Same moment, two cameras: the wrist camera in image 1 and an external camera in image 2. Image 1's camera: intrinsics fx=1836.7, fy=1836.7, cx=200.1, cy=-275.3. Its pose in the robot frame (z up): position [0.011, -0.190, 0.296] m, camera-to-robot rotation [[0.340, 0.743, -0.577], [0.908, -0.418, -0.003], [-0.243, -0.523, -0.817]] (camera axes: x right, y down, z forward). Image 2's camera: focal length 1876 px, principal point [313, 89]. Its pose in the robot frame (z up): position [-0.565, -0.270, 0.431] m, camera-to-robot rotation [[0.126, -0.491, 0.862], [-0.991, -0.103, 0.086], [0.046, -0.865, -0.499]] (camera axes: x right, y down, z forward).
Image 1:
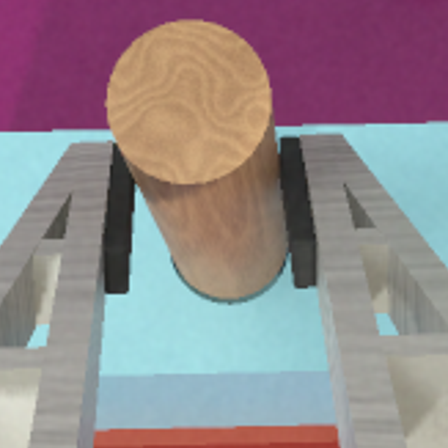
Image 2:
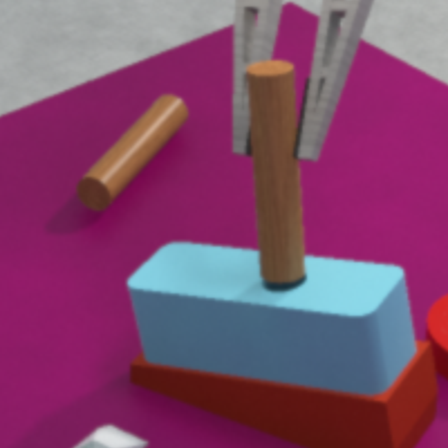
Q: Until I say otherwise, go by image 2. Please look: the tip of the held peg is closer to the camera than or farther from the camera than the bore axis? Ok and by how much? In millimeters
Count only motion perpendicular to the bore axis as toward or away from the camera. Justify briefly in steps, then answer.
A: Image 2: tip at [282, 273], bore at [284, 280]
Image 1: tip at [229, 236], bore at [229, 243]
Let g be the gap along the axis, d the offset away from image 2's camera, and s the offset to the right in image 2
s ≈ 0.0 mm
In image 2 it looks 2.3 mm out along the axis: 0.87 g + 0.49 d = 2.3
In image 1 it looks 0.8 mm out along the axis: 0.29 g - 0.79 d - 0.54 s = 0.8
Solving: g = 2.7 mm, d = 0.0 mm
Answer: 0.0 mm
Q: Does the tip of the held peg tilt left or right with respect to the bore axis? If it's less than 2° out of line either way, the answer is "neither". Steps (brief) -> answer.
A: Tip at [282, 273]
50 mm back along its center line: [273, 128]
If it were straight, that would be at [256, 135]
The difference has a component of 18.7 px right
At about 3.18 px/mm, that's 18.7 / 3.18 = 5.9 mm
Its rear end leans asin(5.9 / 50) = 7° that way, so its tip points left
Answer: Left
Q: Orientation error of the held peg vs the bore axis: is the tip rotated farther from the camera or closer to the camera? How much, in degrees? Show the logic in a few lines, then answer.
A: Tip at [282, 273]
50 mm back along its center line: [273, 128]
If it were straight, that would be at [256, 135]
The difference has a component of 5.3 px farther from the camera
At about 1.33 px/mm, that's 5.3 / 1.33 = 4.0 mm
Its rear end leans asin(4.0 / 50) = 5° that way, so its tip points closer to the camera
Answer: Closer, 5°
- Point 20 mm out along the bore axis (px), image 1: [228, 190]
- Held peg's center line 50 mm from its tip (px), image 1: [202, 148]
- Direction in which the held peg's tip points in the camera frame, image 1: [0.07, 0.43, 0.90]
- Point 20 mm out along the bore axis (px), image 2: [273, 226]
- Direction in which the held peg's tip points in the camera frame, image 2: [0.05, 0.95, 0.32]
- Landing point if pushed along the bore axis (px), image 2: [284, 280]
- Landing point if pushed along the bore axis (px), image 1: [229, 243]
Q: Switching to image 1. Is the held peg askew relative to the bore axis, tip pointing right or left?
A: Right
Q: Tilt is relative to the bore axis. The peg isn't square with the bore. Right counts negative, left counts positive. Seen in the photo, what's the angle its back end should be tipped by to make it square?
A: -3°
